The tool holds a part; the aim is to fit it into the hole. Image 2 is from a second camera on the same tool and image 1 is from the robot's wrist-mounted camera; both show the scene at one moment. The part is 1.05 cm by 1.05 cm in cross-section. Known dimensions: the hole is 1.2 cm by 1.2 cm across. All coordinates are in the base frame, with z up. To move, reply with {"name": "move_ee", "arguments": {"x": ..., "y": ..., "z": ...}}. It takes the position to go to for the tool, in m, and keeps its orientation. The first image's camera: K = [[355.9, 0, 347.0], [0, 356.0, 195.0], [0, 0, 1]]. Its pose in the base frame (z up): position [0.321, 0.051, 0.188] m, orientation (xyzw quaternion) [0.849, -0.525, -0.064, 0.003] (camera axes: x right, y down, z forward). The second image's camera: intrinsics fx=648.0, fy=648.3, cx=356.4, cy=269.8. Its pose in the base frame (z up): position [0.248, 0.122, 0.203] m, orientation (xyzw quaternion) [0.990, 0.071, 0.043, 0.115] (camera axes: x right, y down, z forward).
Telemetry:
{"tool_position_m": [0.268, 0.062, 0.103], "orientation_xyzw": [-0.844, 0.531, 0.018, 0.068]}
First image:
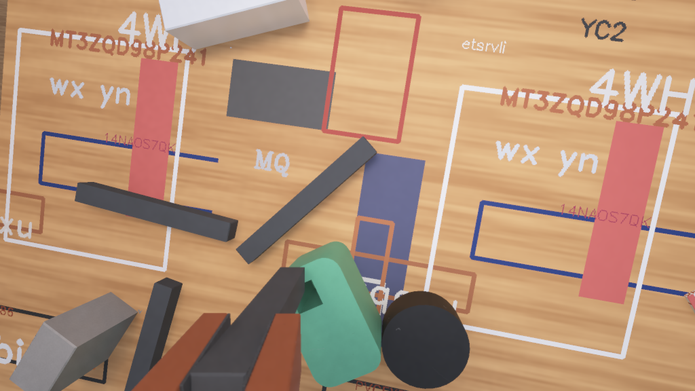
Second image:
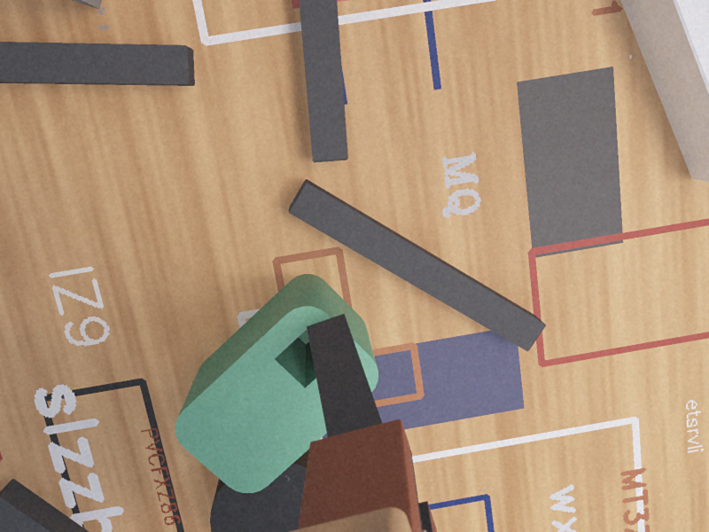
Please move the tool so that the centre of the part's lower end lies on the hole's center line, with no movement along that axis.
{"name": "move_ee", "arguments": {"x": 0.262, "y": 0.054, "z": 0.103}}
